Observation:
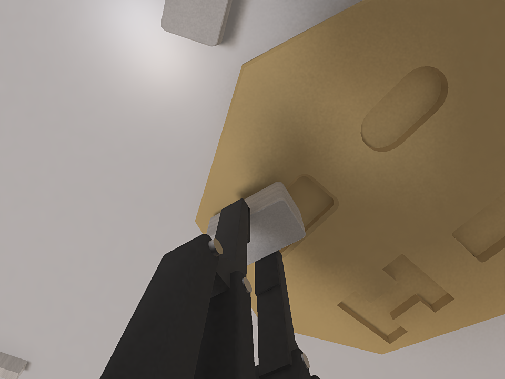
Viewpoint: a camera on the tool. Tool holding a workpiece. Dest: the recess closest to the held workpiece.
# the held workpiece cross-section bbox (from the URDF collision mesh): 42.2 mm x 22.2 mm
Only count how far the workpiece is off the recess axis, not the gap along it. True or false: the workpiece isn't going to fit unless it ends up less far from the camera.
False
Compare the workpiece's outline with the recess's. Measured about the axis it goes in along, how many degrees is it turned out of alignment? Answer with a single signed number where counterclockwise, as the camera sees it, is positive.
-18 degrees
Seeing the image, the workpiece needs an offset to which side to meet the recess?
The right
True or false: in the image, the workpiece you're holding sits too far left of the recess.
True
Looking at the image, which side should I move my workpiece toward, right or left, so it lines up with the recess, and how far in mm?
Right, 18.2 mm
